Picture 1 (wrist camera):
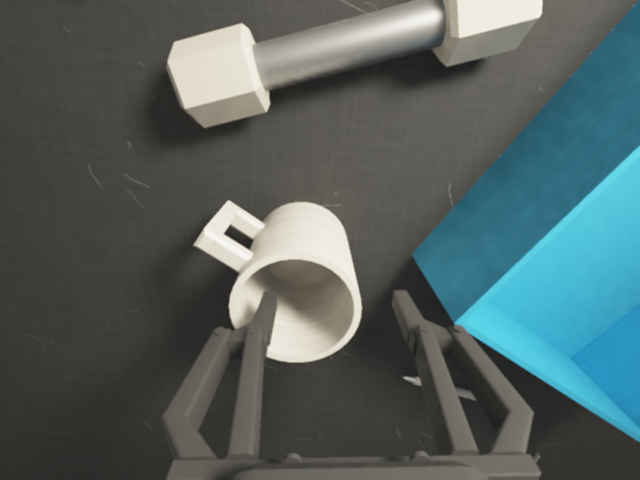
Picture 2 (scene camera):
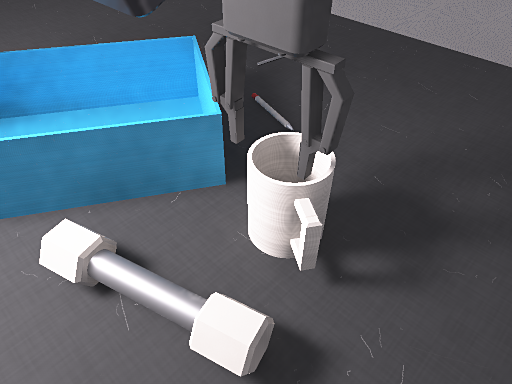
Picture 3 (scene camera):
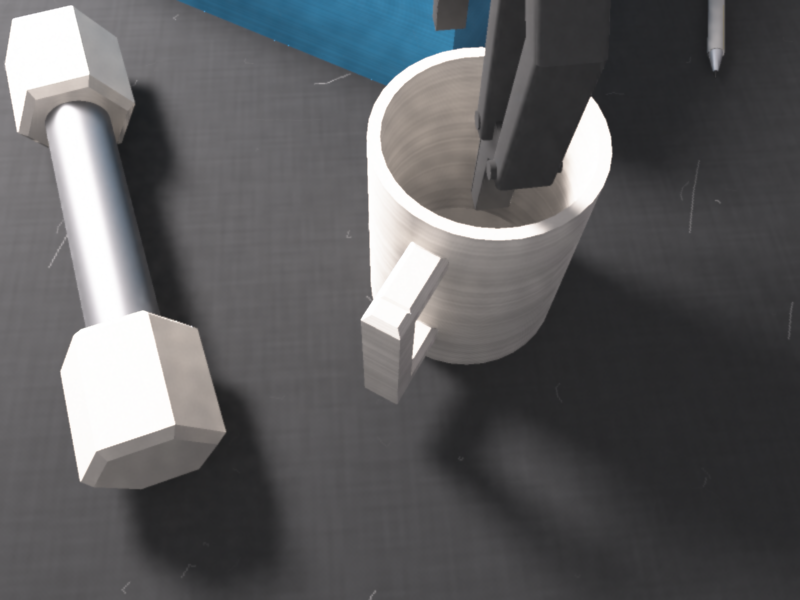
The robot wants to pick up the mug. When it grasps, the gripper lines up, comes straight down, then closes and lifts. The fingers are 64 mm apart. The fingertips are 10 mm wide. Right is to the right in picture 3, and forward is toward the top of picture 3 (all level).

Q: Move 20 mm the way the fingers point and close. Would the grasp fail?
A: No.
